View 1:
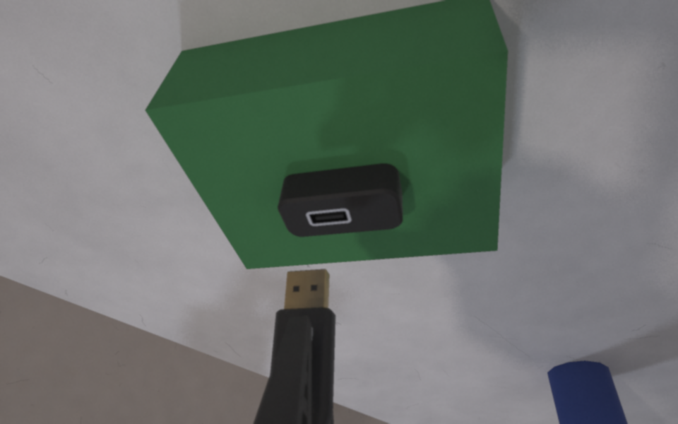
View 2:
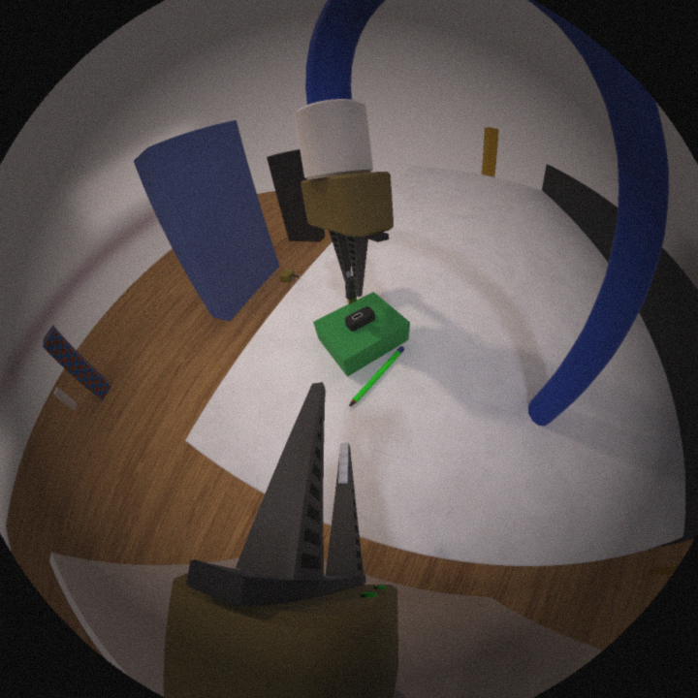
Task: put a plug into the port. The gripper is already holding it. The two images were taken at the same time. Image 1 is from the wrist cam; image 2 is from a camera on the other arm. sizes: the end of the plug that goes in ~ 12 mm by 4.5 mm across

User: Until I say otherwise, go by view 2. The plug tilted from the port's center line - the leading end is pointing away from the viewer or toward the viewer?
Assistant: away
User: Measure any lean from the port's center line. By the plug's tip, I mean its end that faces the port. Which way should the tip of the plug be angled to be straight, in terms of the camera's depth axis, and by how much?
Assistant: Toward the camera, 11.4°
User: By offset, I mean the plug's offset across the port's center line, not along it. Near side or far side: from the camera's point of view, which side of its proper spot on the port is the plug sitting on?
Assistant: Far side
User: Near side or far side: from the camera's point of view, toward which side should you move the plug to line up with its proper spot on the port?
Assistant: Near side
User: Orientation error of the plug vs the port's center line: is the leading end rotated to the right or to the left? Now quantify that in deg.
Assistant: 5.8° left
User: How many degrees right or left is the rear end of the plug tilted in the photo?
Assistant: 5.8° right.
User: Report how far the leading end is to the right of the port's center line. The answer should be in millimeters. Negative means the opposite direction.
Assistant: -4.4
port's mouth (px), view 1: (328, 217)
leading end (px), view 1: (308, 272)
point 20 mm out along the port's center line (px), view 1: (322, 266)
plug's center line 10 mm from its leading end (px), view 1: (306, 305)
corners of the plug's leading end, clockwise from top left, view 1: (286, 271), (326, 268), (330, 274), (291, 276)
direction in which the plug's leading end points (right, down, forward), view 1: [0.03, -0.87, 0.49]
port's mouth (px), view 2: (357, 316)
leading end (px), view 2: (352, 301)
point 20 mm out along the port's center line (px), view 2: (355, 304)
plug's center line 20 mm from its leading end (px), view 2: (352, 291)
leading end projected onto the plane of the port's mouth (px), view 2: (353, 315)
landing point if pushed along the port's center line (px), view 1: (317, 211)
